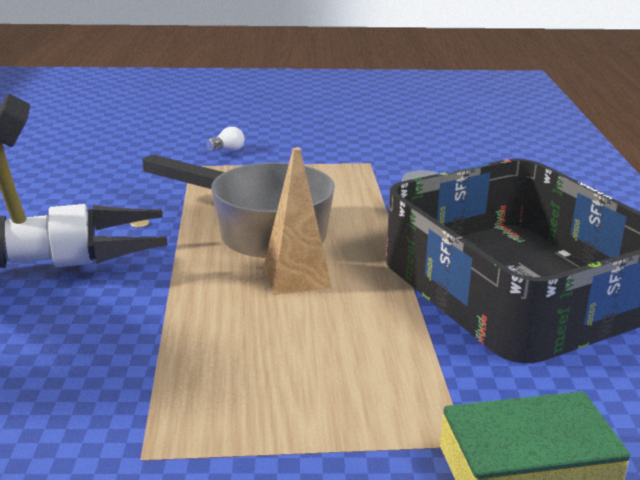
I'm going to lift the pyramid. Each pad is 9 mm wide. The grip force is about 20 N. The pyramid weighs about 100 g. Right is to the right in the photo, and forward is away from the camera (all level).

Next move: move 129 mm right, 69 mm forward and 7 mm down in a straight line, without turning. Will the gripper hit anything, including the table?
Yes
